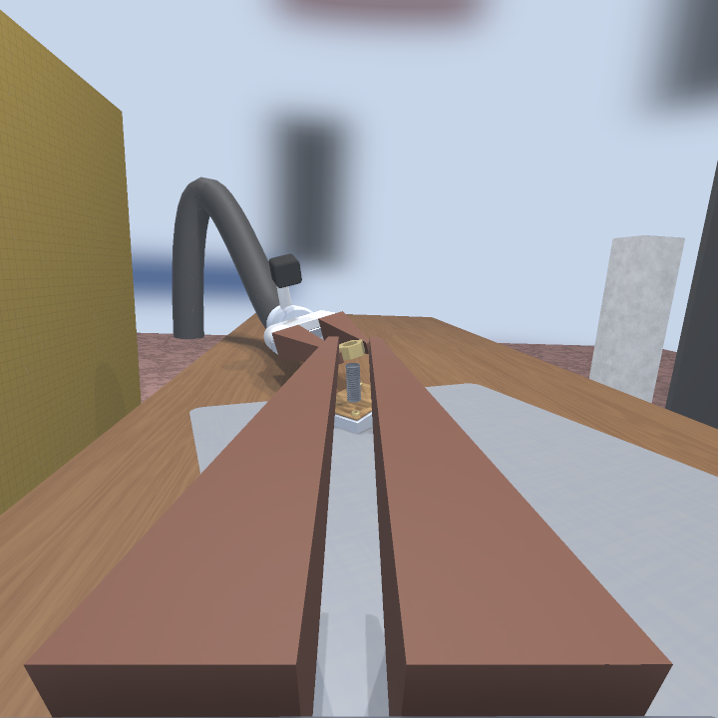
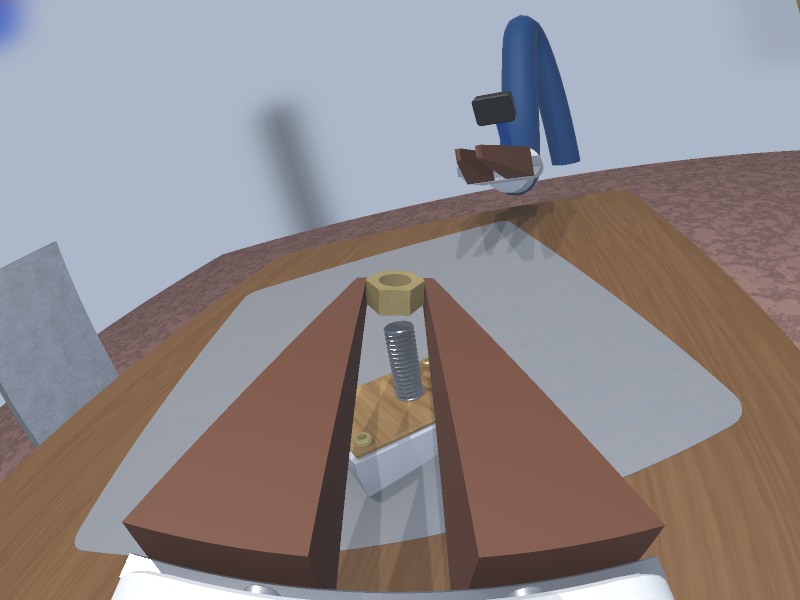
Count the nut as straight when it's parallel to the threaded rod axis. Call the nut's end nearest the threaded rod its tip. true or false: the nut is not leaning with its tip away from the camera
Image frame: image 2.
false
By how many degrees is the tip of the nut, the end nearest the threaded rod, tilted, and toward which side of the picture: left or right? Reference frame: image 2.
9° to the left
